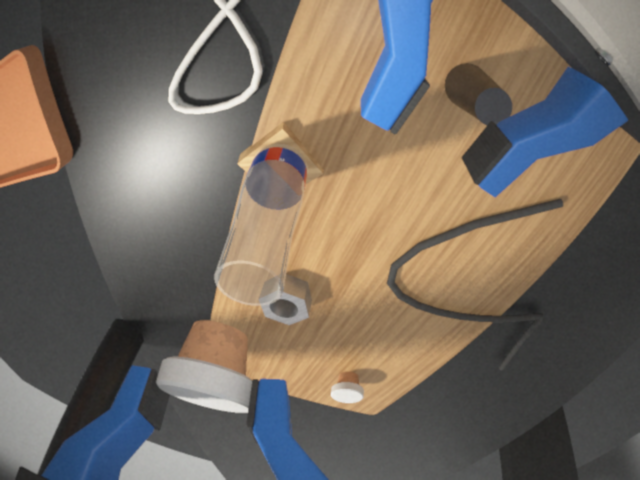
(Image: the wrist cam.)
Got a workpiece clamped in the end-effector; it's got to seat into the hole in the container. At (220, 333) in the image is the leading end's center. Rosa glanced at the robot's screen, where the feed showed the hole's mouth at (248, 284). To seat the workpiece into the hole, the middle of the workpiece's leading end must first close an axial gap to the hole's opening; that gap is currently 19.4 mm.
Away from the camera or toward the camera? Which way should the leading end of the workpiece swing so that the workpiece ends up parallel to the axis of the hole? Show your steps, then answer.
If it were straight, the workpiece would be seen about 62° from end-on
It's seen about 70° from end-on
Its rear end leans 70 - 62 = 8° away from the camera, so its leading end points toward the camera
=> away
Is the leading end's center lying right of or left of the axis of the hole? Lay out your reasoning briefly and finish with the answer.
Leading end at (220, 333), hole at (248, 284)
Gap along the axis ≈ 19.4 mm
Pushed straight in, it lands at (232, 287)
Its miss has a component of 14.7 px left
Scale that way ≈ 2.79 px/mm
Offset = 14.7 / 2.79 = 5.3 mm
=> left
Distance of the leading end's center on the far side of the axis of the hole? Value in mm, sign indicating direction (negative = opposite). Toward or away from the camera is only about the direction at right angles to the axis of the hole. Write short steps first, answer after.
Leading end at (220, 333), hole at (248, 284)
Gap along the axis ≈ 19.4 mm
Pushed straight in, it lands at (232, 287)
Its miss has a component of 6.6 px away from the camera
Scale that way ≈ 1.66 px/mm
Offset = 6.6 / 1.66 = 4.0 mm
=> +4.0
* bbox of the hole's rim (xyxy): [218, 263, 279, 303]
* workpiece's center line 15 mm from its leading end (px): (209, 376)
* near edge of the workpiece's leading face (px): (222, 323)
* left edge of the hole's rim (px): (218, 276)
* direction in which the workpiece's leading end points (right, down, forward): [0.11, -0.77, 0.63]
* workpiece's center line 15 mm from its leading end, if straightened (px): (210, 374)
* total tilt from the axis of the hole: 8°
